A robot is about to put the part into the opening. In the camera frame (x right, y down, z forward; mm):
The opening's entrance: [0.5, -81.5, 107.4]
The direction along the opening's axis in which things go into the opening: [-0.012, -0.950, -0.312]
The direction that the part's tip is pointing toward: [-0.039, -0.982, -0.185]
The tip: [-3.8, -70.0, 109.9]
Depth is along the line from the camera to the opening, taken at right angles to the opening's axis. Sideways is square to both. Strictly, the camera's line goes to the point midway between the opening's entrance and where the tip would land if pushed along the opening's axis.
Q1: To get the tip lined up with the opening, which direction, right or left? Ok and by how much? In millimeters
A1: Right, 4 mm

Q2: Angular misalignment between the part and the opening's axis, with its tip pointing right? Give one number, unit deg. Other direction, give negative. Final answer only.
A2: -1

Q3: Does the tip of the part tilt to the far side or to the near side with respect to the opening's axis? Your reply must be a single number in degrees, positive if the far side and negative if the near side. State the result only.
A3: 8

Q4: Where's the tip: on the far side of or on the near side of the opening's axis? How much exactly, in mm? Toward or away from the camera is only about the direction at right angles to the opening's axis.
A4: Near side, 1 mm
